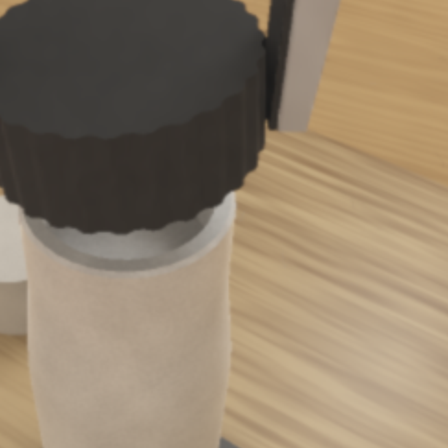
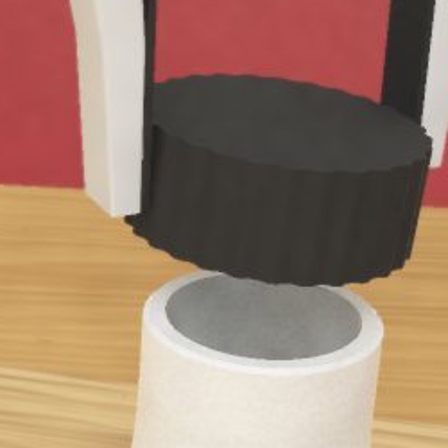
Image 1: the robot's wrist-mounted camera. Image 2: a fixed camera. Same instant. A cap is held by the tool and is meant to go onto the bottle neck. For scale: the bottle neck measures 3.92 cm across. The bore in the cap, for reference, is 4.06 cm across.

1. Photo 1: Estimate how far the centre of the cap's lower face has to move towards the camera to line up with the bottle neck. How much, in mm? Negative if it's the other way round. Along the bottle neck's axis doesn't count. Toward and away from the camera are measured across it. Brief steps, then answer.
Photo 1: bottom at [124, 135], bottle neck at [126, 193]
Photo 2: bottom at [266, 227], bottle neck at [263, 314]
Let g be the gap along the axis, d the offset away from photo 1's camera, and s the offset to the right in photo 1
s ≈ -0.1 mm
In photo 1 it looks 9.7 mm out along the axis: 0.74 g + 0.67 d = 9.7
In photo 2 it looks 13.8 mm out along the axis: 0.9 g - 0.37 d - 0.22 s = 13.8
Solving: g = 14.6 mm, d = -1.7 mm
=> -1.7
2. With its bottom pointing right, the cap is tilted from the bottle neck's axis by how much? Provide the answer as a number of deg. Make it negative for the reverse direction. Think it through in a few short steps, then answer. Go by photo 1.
Bottom at [124, 135]
10 mm back along its center line: [118, 86]
If it were straight, that would be at [123, 86]
The difference has a component of 5.1 px left
At about 6.31 px/mm, that's 5.1 / 6.31 = 0.8 mm
Its top leans asin(0.8 / 10) = 5° that way, so its bottom points right
=> 5
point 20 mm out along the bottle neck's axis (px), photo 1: [124, 103]
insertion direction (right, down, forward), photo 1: [0.02, 0.75, 0.66]
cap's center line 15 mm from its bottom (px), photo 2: [281, 138]
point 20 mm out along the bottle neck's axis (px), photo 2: [274, 200]
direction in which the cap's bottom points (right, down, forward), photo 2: [-0.12, 0.89, 0.45]
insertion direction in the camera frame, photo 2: [-0.05, 0.87, 0.48]
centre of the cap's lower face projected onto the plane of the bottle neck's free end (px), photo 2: [259, 310]
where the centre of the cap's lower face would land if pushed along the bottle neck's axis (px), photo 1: [126, 200]
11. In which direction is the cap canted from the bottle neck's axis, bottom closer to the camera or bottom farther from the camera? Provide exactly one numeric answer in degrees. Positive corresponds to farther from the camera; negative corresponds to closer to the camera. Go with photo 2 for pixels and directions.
-2
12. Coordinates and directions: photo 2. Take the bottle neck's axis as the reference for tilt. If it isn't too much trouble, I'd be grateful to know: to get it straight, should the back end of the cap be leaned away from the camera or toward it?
Toward
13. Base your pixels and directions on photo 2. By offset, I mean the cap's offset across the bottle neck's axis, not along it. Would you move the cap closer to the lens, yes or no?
Yes
